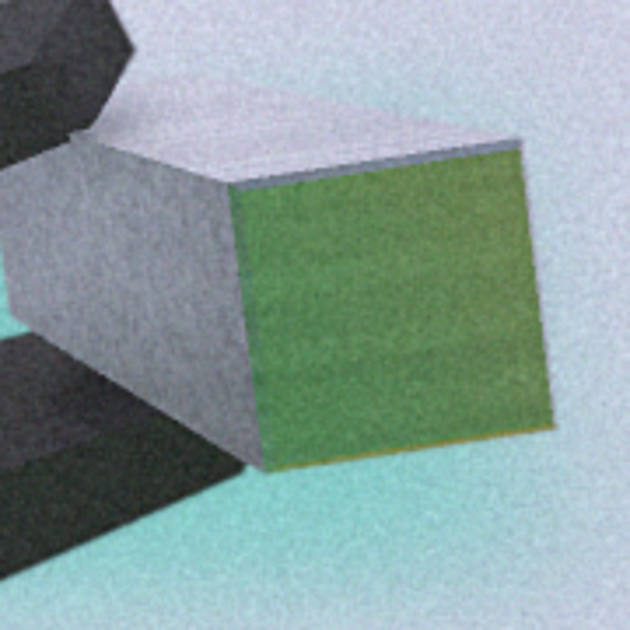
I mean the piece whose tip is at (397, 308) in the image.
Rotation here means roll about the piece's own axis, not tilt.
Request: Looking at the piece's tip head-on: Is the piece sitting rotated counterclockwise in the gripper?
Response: No

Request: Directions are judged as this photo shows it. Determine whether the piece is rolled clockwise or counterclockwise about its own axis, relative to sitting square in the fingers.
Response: Clockwise

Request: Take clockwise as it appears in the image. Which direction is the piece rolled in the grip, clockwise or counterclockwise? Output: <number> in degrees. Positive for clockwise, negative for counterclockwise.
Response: +20

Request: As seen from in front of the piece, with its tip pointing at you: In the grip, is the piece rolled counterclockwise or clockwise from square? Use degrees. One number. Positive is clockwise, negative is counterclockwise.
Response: +20
